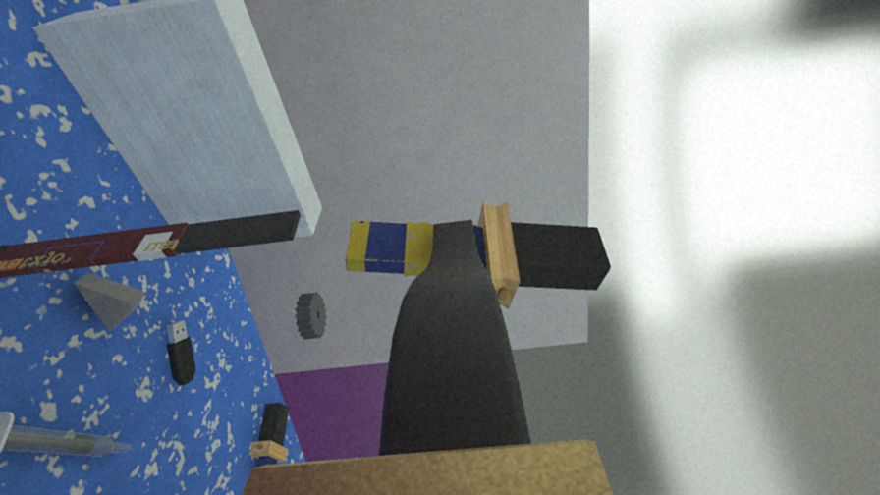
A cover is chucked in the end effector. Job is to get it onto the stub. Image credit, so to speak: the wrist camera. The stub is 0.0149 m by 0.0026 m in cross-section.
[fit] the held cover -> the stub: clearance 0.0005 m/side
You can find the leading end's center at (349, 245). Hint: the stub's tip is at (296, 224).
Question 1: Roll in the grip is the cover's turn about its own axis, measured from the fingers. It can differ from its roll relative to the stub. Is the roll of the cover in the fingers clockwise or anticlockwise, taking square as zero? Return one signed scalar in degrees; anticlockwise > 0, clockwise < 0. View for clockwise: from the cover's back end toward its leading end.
19

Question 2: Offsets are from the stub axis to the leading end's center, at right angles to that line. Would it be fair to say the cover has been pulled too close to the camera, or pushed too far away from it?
pulled

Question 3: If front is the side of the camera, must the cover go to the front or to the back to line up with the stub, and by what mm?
To the back, 11.2 mm.

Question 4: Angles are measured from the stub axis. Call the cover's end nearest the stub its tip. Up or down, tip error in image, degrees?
Up 10°

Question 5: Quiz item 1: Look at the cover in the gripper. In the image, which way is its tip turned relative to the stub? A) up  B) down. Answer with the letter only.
A

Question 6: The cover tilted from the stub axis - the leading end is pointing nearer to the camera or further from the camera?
Nearer

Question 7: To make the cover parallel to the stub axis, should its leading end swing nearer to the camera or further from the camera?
Further

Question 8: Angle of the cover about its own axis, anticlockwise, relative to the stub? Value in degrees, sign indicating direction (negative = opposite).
4

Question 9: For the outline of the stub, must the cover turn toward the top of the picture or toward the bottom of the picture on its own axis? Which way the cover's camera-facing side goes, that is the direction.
Up

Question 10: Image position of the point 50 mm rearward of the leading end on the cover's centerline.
(484, 252)

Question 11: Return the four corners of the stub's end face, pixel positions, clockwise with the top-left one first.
(298, 209), (300, 214), (293, 240), (290, 235)

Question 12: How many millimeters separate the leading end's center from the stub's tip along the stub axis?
23.2 mm

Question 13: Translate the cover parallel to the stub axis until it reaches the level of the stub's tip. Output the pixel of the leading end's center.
(288, 252)

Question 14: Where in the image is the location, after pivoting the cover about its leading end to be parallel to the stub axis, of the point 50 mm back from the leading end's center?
(485, 228)
